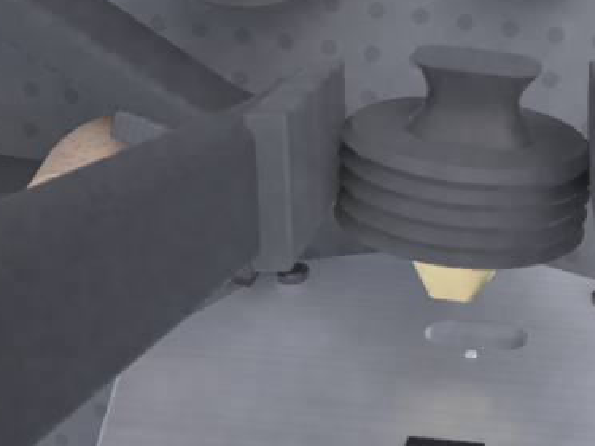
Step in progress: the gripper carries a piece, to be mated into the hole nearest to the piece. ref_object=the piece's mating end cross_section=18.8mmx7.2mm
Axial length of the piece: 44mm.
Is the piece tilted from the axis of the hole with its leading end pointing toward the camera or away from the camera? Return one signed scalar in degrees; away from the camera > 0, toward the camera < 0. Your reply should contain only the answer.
2.9
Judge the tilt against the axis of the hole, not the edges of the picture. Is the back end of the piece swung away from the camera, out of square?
No
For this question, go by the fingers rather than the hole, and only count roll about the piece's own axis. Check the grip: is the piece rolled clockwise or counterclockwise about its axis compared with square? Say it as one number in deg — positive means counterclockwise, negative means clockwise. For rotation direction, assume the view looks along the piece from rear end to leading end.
-0.2
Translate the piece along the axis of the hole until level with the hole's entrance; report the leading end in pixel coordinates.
(450, 354)
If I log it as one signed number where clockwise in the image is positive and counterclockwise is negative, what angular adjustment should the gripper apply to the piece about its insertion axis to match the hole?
5.1°
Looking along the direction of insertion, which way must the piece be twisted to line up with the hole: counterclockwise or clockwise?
clockwise
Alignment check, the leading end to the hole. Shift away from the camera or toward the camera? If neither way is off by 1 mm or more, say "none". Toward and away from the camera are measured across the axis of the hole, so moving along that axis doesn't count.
away
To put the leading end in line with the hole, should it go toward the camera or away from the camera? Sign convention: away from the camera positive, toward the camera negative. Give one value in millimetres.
6.3
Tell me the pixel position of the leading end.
(451, 295)
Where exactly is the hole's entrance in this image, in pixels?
(477, 334)
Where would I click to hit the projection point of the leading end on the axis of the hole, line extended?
(478, 278)
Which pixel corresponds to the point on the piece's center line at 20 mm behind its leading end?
(463, 192)
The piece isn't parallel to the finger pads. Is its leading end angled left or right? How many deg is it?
7.1° left
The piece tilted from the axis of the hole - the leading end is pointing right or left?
left
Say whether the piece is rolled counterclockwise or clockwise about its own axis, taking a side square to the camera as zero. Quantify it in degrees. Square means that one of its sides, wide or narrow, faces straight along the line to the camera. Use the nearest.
2.3° clockwise
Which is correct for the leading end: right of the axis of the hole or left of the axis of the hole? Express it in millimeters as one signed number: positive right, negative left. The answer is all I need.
-4.9
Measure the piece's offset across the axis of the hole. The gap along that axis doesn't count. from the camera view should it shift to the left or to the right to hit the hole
to the right
